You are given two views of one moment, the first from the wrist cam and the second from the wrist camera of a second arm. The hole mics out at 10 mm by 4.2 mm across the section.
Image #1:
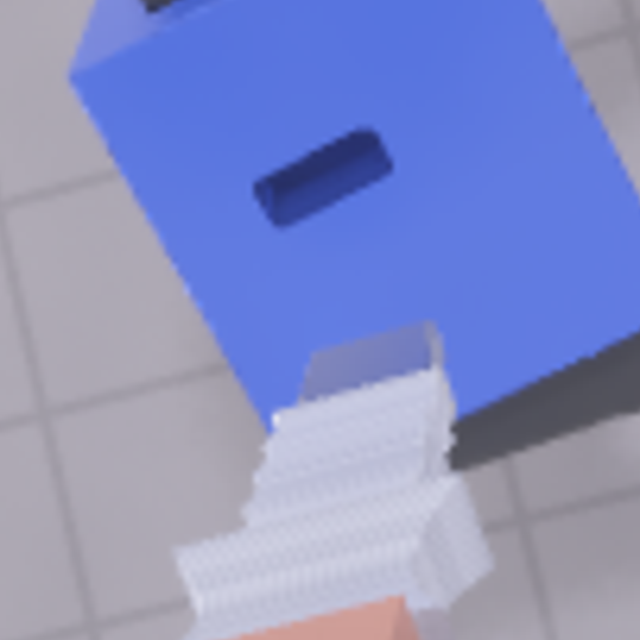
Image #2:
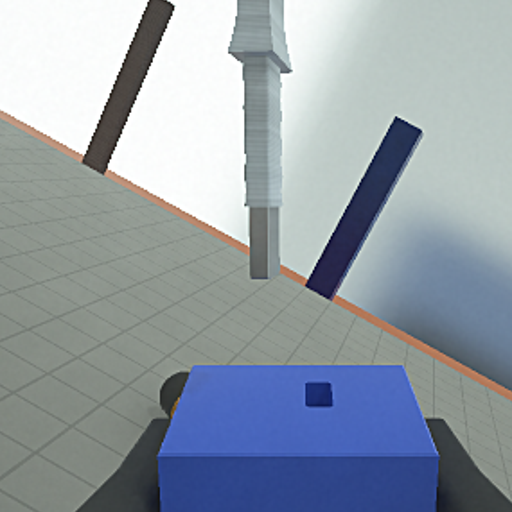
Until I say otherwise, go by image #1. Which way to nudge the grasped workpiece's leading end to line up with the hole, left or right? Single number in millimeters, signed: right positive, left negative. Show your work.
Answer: Leading end at [378, 354], hole at [323, 178]
Gap along the axis ≈ 18.9 mm
Pushed straight in, it lands at [370, 273]
Its miss has a component of 39.3 px right
Scale that way ≈ 13.74 px/mm
Offset = 39.3 / 13.74 = 2.9 mm
=> -2.9

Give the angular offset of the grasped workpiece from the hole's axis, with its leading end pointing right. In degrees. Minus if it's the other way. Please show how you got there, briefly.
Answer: Leading end at [378, 354]
30 mm back along its center line: [332, 557]
If it were straight, that would be at [397, 525]
The difference has a component of 67.4 px left
At about 18.02 px/mm, that's 67.4 / 18.02 = 3.7 mm
Its back end leans asin(3.7 / 30) = 7° that way, so its leading end points right
=> 7

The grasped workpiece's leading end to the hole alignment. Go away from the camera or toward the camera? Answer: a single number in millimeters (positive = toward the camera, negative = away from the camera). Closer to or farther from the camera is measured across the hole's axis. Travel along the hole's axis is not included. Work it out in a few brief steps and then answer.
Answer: Image #1: leading end at [378, 354], hole at [323, 178]
Image #2: leading end at [265, 276], hole at [318, 394]
Let g be the gap along the axis, d the offset away from image #1's camera, and s the offset to the right in image #1
s ≈ 2.9 mm
In image #1 it looks 11.9 mm out along the axis: 0.25 g + 0.97 d - 0.03 s = 11.9
In image #2 it looks 17.3 mm out along the axis: 0.92 g + 0.14 d - 0.37 s = 17.3
Solving: g = 18.8 mm, d = 7.5 mm
=> 7.5

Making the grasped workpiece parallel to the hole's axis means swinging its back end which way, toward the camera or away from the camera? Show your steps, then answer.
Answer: If it were straight, the grasped workpiece would be seen about 19° from end-on
It's seen about 23° from end-on
Its back end leans 23 - 19 = 4° away from the camera, so its leading end points toward the camera
=> toward

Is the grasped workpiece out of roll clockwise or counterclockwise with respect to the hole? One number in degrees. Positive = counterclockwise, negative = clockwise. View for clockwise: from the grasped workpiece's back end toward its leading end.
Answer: -8
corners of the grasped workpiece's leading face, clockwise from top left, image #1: [313, 352], [431, 318], [445, 356], [326, 389]
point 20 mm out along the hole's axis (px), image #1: [327, 255]
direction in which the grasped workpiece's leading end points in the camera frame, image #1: [0.11, -0.40, 0.91]
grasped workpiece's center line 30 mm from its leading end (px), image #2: [262, 64]
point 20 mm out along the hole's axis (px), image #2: [319, 269]
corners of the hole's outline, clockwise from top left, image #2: [304, 382], [330, 382], [333, 407], [305, 407]
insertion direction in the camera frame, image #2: [0.00, 0.95, 0.30]
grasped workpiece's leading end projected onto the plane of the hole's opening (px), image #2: [267, 393]

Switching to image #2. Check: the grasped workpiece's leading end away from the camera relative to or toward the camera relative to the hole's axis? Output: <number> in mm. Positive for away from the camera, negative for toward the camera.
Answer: 0.3
